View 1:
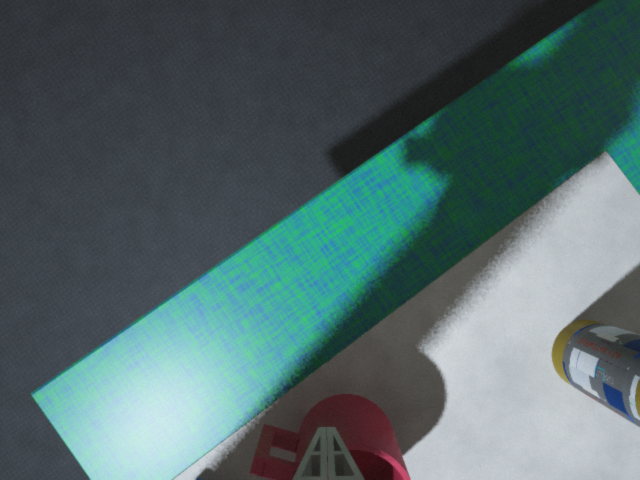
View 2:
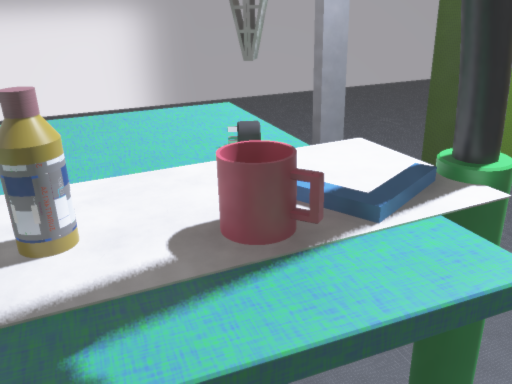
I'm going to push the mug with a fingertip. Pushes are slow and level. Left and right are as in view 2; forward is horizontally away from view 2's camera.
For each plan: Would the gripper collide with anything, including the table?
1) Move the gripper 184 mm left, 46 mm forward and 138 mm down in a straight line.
Yes
